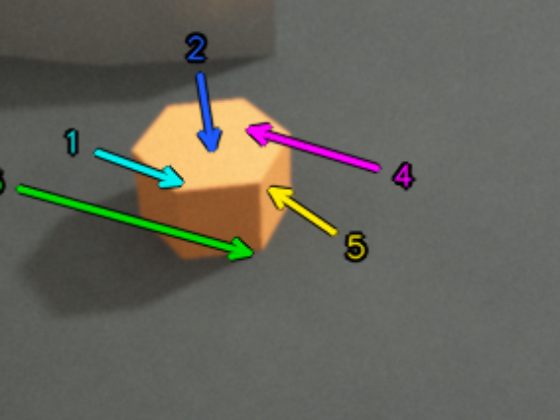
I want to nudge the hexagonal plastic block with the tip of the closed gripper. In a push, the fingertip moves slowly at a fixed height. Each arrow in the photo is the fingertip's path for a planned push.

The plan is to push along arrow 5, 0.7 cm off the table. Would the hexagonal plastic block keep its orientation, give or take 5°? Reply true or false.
false
